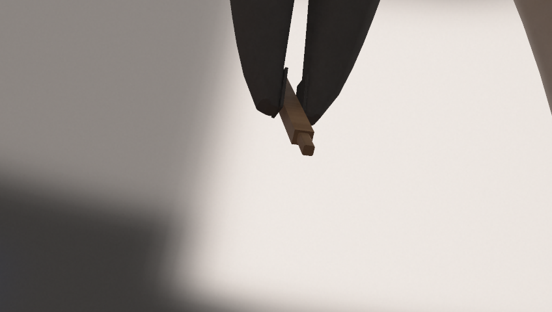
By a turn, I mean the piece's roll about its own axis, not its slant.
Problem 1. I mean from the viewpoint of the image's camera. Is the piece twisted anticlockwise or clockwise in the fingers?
anticlockwise

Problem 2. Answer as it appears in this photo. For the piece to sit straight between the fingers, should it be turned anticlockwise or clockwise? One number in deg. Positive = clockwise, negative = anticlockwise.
+9

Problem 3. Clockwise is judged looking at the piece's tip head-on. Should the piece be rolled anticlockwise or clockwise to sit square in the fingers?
clockwise
